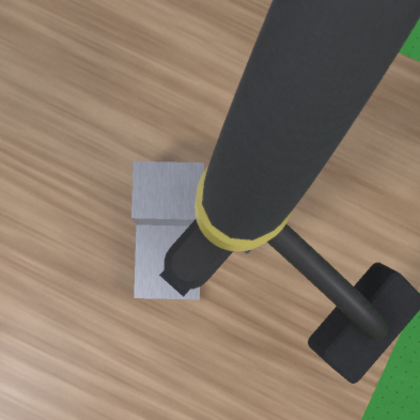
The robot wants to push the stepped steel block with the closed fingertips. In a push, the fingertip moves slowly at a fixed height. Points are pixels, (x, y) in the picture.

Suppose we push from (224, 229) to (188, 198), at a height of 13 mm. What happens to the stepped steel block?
It slides, and turns counterclockwise by about 25° (seen from above).
